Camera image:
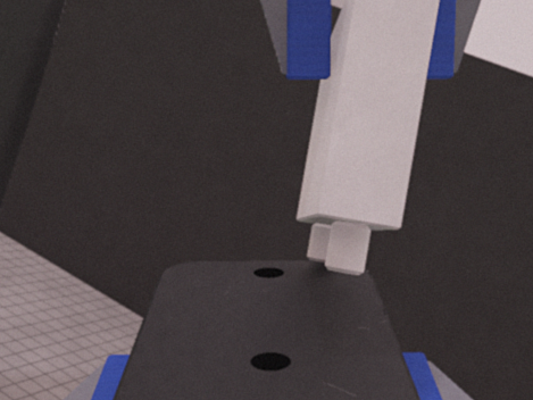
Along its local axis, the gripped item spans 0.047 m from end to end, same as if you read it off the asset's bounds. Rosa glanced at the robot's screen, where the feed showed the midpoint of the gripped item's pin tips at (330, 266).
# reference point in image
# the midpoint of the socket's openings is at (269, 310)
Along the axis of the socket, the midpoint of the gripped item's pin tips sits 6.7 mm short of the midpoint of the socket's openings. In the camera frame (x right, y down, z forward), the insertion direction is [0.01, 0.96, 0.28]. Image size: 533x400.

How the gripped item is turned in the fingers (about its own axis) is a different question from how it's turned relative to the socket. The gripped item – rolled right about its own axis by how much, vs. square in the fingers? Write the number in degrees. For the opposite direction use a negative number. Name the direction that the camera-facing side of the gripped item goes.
1
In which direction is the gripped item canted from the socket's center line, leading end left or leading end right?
Left
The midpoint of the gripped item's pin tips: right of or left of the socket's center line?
Right
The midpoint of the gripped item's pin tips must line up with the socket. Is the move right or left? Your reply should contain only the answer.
Left
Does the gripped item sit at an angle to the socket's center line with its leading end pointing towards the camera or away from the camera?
Towards
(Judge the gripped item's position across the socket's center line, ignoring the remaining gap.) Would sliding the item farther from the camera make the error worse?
Yes
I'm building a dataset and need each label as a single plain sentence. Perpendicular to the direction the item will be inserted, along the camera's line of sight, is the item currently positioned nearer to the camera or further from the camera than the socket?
It is positioned further from the camera.
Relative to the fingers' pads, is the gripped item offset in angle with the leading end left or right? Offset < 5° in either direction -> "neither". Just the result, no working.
Left
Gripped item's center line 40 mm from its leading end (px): (367, 51)
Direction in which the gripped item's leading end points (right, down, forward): [-0.17, 0.98, -0.02]
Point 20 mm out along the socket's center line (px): (269, 203)
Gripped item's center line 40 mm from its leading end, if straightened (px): (334, 42)
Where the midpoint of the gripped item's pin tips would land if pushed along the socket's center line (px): (330, 300)
